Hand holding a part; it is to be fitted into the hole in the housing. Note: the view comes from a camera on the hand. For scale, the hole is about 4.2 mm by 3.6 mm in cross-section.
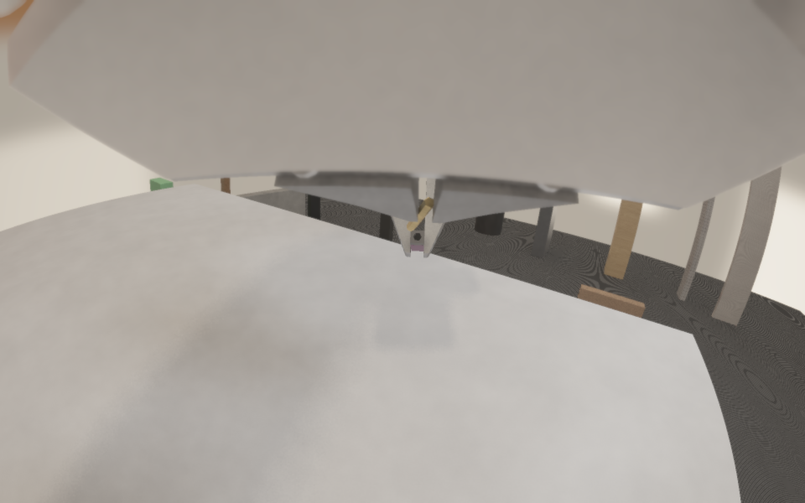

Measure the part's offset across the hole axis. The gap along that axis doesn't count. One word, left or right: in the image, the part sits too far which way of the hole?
left

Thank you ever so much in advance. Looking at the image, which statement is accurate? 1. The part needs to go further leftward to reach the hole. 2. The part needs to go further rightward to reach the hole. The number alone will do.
2

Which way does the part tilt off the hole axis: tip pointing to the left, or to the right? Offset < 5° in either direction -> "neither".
Left

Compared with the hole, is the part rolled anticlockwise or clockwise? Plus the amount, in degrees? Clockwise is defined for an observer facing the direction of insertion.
Hard to tell from this view: somewhere between 39° clockwise and 7° clockwise. I'd look again from closer, or from another side.

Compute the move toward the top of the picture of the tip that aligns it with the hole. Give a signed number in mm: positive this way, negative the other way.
1.9

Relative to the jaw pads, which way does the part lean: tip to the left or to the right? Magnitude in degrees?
Left, 12°

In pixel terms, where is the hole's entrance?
(417, 236)

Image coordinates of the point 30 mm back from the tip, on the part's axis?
(428, 204)

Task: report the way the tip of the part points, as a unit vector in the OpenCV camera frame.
[-0.17, 0.15, 0.97]

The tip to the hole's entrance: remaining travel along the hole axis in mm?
Unclear when looking along the axis: about 16 to 32 mm. A side view would settle it.

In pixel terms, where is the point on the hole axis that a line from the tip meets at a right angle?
(416, 222)

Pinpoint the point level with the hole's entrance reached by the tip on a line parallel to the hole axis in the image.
(412, 240)

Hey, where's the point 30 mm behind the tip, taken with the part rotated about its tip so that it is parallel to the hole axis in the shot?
(407, 203)
